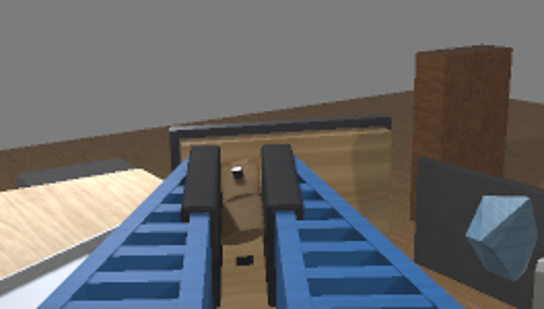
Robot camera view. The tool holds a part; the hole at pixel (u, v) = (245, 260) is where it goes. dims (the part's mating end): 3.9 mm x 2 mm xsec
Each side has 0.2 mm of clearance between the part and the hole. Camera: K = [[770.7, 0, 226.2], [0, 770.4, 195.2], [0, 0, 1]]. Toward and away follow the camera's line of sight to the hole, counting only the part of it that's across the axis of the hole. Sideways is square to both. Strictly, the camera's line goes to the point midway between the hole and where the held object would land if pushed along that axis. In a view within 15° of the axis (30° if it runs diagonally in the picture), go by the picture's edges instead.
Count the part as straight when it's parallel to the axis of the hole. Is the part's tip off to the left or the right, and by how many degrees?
The right, 10°
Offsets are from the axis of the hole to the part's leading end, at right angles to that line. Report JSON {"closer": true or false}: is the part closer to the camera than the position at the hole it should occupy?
{"closer": true}
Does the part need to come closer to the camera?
No.
